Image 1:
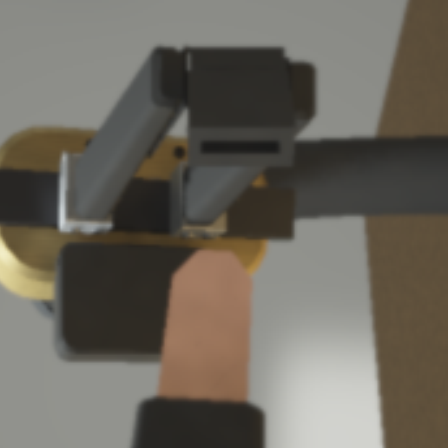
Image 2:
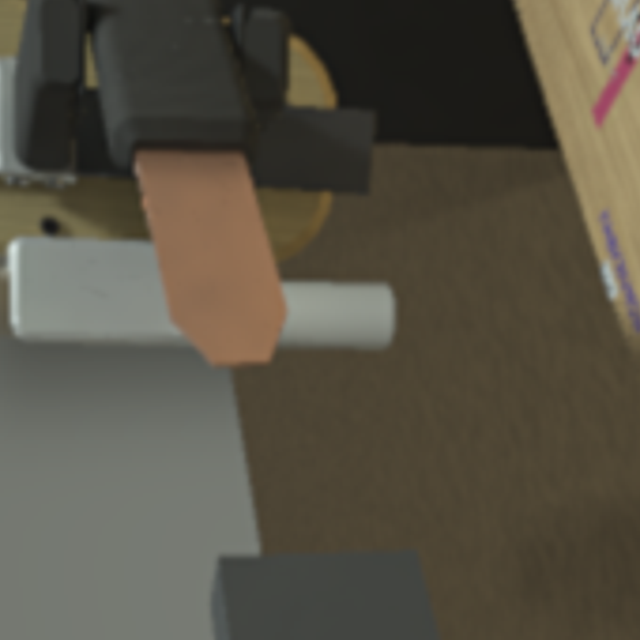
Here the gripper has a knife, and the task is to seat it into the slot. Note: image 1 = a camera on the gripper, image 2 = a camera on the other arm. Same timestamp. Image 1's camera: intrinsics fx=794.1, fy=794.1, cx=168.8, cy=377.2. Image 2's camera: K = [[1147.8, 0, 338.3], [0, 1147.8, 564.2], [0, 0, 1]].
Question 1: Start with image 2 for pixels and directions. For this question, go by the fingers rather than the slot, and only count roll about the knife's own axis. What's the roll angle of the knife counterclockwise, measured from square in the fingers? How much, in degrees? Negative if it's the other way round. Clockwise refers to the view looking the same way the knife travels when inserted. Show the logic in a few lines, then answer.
Across its leading end, its midline runs from (215, 365) to (268, 363)
Square in the fingers, that would run from (215, 365) to (268, 363)
So it's rolled about 0°
Answer: 0

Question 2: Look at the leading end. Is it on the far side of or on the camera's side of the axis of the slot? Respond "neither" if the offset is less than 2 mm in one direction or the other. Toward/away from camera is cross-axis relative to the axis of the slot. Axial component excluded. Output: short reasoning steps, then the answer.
Image 2: leading end at (242, 364), slot at (312, 576)
Image 1: leading end at (214, 252), slot at (240, 147)
Let g be the gap along the axis, d the offset away from image 2's camera, and s the offset to the right in image 2
s ≈ -3.6 mm
In image 2 it looks 26.1 mm out along the axis: 0.84 g - 0.55 d - 0.01 s = 26.1
In image 1 it looks 18.6 mm out along the axis: 0.52 g - 0.8 d + 0.3 s = 18.6
Solving: g = 26.0 mm, d = -7.7 mm
Answer: Camera's side

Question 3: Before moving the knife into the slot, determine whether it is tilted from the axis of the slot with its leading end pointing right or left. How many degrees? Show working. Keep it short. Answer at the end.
Leading end at (242, 364)
50 mm back along its center line: (175, 101)
If it were straight, that would be at (198, 109)
The difference has a component of 21.0 px left
At about 7.12 px/mm, that's 21.0 / 7.12 = 2.9 mm
Its tail end leans asin(2.9 / 50) = 3° that way, so its leading end points right
Answer: Right, 3°

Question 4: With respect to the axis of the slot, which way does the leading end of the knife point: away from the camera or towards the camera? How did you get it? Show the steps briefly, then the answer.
Leading end at (242, 364)
50 mm back along its center line: (175, 101)
If it were straight, that would be at (198, 109)
The difference has a component of 12.2 px towards the camera
At about 6.39 px/mm, that's 12.2 / 6.39 = 1.9 mm
Its tail end leans asin(1.9 / 50) = 2° that way, so its leading end points away from the camera
Answer: Away

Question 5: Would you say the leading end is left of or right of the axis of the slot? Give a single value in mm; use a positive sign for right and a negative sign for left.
-3.6
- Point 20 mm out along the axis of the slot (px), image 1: (244, 204)
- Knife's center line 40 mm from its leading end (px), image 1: (200, 418)
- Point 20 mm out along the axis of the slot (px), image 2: (286, 439)
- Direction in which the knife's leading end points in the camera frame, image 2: [0.23, 0.83, -0.52]
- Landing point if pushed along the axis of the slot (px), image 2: (272, 544)
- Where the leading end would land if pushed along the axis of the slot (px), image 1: (213, 174)

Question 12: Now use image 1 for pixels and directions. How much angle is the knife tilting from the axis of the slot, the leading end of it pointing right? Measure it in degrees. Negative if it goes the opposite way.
4
